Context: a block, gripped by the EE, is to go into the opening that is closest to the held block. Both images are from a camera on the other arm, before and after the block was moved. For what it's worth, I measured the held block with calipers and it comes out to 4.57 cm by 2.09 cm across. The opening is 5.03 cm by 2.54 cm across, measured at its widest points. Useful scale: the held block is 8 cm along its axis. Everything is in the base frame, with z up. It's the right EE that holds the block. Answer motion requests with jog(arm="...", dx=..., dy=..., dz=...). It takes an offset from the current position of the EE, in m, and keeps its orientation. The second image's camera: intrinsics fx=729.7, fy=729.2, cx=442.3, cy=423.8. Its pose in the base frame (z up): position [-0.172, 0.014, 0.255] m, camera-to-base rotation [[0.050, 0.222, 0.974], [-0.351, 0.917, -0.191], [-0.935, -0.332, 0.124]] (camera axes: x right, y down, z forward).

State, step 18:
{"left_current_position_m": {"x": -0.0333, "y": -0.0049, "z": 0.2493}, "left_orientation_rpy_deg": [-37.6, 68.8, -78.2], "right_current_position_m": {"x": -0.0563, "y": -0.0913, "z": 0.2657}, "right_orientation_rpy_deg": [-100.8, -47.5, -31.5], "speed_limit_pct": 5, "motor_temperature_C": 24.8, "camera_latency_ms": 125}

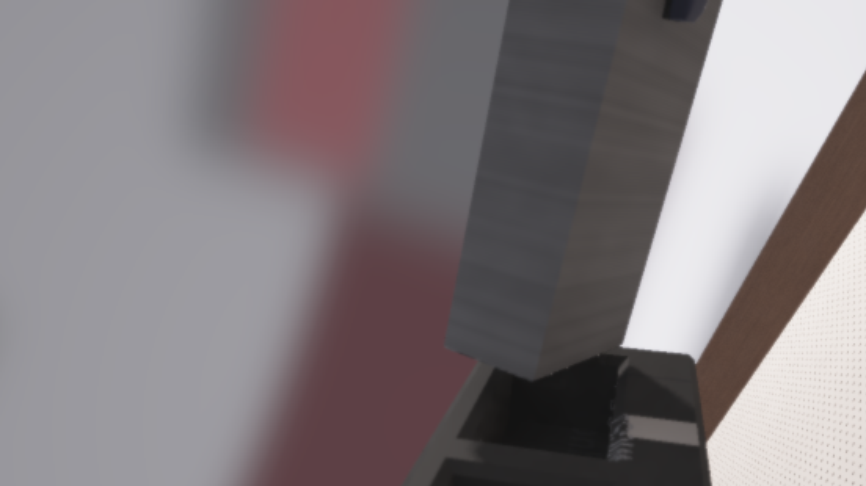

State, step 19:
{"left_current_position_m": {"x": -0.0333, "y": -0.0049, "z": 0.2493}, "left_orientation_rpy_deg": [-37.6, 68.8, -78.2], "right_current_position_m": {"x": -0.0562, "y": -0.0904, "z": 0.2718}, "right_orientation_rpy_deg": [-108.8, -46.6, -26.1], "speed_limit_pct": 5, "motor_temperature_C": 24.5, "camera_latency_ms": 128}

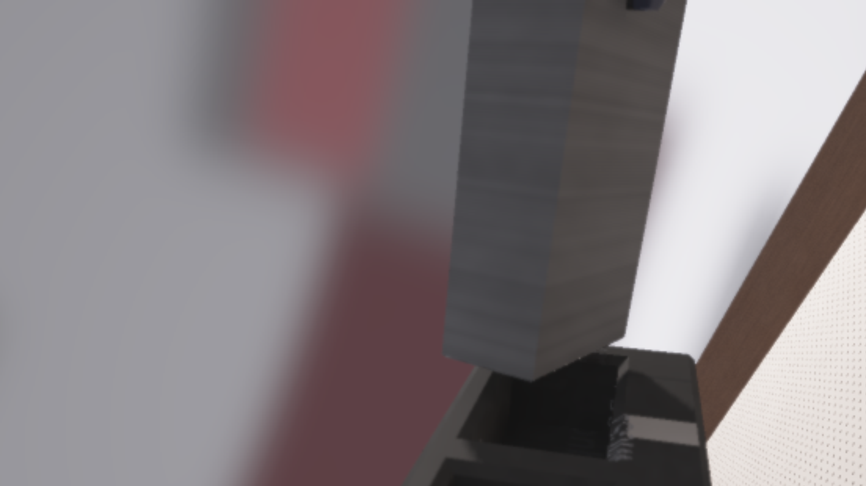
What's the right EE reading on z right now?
0.2718 m
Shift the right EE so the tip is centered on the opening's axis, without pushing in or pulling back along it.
jog(arm="right", dx=-0.0074, dy=0.0048, dz=-0.0046)
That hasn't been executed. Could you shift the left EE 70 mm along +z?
jog(arm="left", dx=0.0000, dy=0.0000, dz=0.0700)
